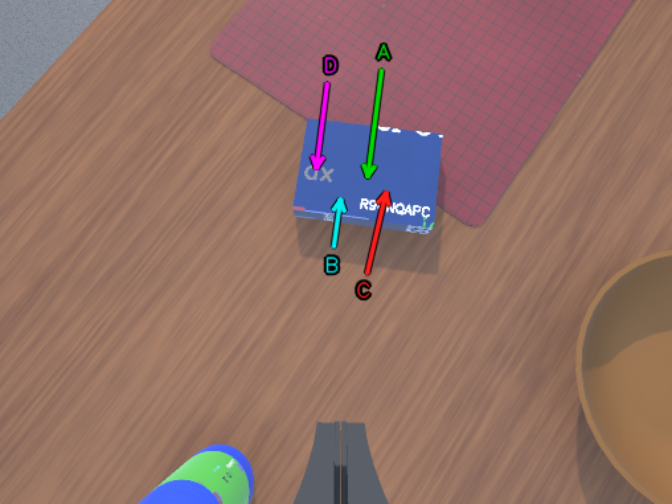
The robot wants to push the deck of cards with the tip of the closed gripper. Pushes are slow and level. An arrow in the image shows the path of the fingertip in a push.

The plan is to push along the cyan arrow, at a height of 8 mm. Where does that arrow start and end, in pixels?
From (333, 246) to (340, 199)

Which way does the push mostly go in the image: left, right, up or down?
up

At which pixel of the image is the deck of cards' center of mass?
(367, 176)

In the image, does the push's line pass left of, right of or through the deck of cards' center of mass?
Left of it

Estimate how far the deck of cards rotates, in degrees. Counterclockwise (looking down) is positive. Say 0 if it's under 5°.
-10
